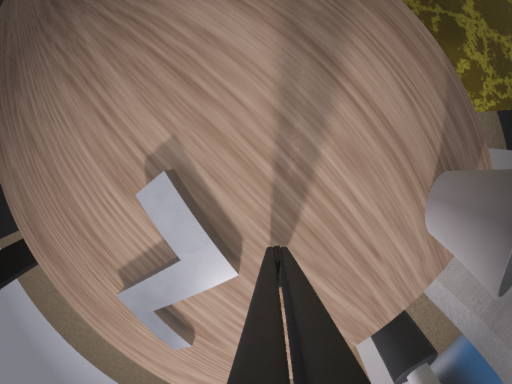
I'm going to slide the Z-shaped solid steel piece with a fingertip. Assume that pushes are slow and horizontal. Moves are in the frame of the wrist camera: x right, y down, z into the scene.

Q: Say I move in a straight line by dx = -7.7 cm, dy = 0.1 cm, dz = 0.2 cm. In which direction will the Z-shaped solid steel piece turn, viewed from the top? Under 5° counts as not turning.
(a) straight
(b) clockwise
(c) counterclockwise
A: c

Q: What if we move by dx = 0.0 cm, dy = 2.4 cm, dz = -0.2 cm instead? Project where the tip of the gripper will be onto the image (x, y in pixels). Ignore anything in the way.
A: (275, 293)
